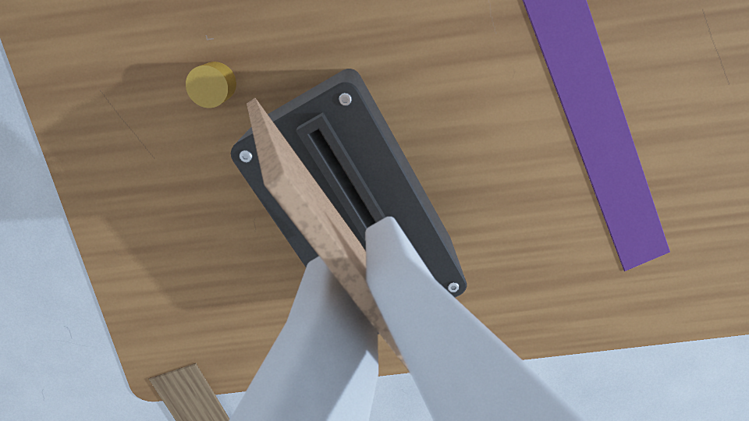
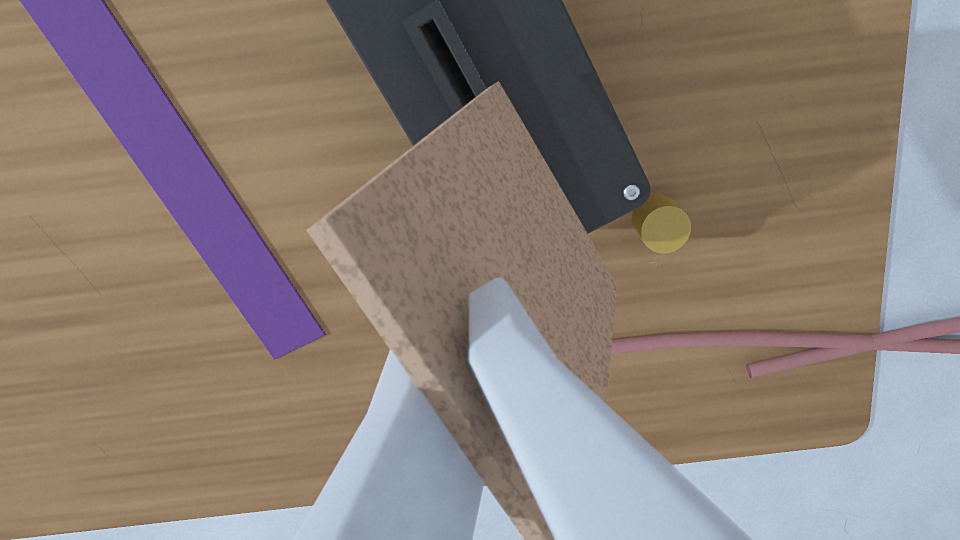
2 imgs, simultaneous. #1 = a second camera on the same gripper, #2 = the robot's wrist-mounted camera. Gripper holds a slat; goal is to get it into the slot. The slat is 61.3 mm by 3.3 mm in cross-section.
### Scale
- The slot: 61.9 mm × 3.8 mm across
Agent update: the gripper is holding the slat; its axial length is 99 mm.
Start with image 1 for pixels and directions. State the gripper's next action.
Tilt the slat's rear end 13 deg to the left and 6 deg away from the viewer, pivoting on its leading end. Turn it 3 deg clockwise, as seen from its rear end. Shift the slat 19.4 mm to the right and 9.6 mm away from the viewer. Then slide it straight in.
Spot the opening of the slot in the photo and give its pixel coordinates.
x=359, y=206
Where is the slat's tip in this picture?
x=307, y=177
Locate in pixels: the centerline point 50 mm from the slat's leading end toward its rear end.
x=333, y=227
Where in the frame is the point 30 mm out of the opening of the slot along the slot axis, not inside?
x=358, y=241
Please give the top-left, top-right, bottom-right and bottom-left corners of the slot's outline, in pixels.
x=308, y=134, x=318, y=128, x=404, y=270, x=395, y=275
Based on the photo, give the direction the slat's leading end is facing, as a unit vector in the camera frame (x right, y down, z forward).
[-0.25, -0.30, 0.92]
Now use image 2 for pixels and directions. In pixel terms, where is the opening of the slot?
x=487, y=134
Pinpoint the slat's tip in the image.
x=555, y=190
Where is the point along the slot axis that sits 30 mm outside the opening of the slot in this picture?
x=490, y=158
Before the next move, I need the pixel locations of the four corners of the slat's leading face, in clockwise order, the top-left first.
x=487, y=87, x=498, y=81, x=617, y=285, x=606, y=290
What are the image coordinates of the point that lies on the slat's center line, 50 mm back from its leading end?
x=522, y=269
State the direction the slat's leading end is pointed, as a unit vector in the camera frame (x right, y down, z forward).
[0.22, -0.41, 0.89]
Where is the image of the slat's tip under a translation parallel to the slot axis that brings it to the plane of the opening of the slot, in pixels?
x=551, y=183
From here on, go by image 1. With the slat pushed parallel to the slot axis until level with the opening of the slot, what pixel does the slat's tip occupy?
x=309, y=171
